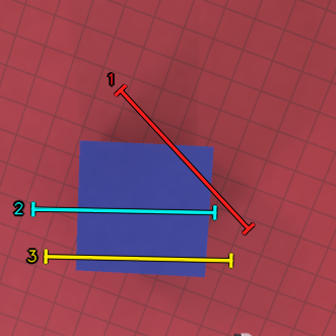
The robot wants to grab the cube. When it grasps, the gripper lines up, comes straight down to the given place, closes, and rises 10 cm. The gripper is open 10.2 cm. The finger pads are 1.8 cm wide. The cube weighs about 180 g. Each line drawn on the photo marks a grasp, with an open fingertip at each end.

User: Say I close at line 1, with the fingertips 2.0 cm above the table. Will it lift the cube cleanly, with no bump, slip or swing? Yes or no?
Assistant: No
